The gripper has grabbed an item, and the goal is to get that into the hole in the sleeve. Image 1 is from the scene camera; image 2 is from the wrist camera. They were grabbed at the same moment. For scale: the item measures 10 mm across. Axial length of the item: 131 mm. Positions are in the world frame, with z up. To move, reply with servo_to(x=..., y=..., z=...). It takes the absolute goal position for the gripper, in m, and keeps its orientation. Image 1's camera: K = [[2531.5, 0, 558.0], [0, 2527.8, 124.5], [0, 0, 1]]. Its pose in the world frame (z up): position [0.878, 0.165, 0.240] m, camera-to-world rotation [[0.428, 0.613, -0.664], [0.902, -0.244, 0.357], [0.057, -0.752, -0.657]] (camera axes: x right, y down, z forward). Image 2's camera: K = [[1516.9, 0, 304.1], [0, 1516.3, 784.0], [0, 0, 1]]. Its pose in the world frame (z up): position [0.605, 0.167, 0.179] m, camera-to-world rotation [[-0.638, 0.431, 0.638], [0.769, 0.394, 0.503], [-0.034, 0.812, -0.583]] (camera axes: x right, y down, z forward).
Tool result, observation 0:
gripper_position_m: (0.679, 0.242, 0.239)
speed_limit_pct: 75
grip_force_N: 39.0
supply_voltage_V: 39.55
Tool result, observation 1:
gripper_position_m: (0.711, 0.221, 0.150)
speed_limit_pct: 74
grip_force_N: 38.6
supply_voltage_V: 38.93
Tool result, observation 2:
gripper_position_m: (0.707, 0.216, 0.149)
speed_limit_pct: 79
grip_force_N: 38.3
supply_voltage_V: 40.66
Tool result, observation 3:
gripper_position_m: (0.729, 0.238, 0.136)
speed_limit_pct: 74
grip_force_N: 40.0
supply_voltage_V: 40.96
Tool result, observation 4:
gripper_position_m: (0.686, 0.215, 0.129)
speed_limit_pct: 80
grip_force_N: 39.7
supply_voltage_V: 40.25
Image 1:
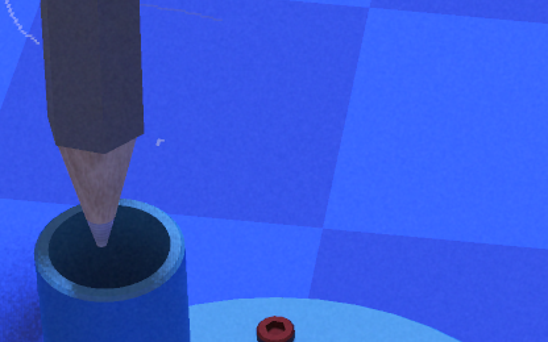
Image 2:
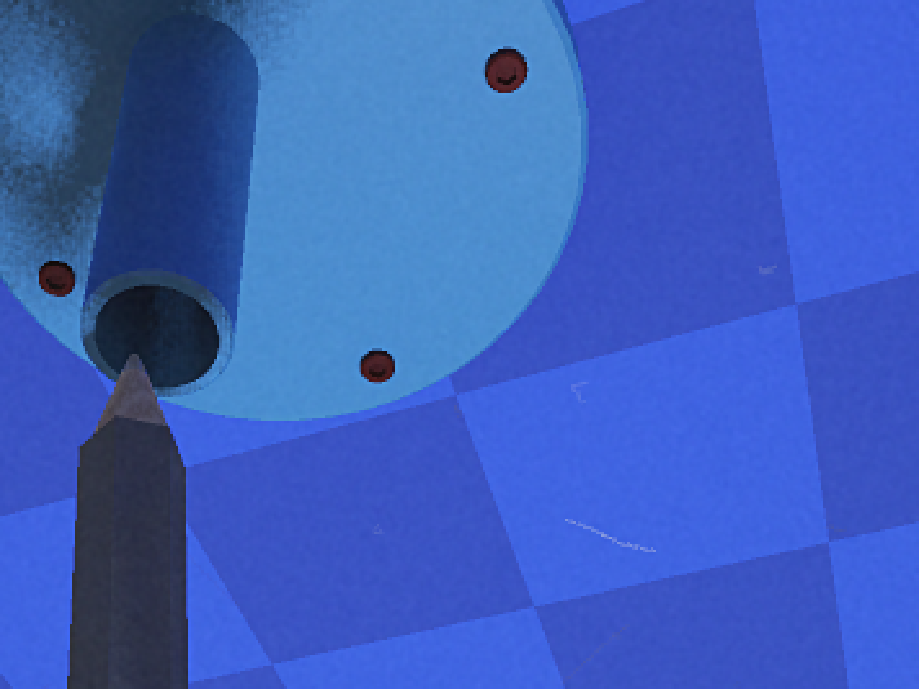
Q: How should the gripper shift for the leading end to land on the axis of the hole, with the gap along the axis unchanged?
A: servo_to(x=0.684, y=0.216, z=0.129)
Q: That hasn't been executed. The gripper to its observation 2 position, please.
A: servo_to(x=0.707, y=0.216, z=0.149)
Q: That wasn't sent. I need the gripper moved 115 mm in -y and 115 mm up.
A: servo_to(x=0.686, y=0.100, z=0.244)
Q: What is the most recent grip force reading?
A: 39.7 N
